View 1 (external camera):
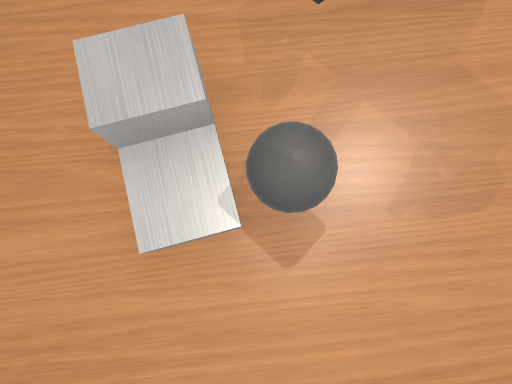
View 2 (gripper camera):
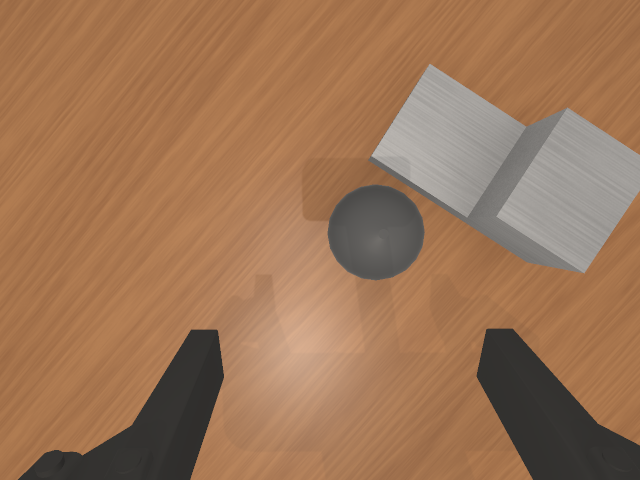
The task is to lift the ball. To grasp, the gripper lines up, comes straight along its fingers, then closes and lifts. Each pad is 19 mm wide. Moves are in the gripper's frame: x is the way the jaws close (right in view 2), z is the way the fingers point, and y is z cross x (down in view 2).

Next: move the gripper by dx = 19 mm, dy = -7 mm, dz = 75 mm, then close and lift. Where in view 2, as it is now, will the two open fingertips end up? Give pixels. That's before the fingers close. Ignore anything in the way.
(294, 242) and (459, 242)

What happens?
It's held firmly, and lifts cleanly.
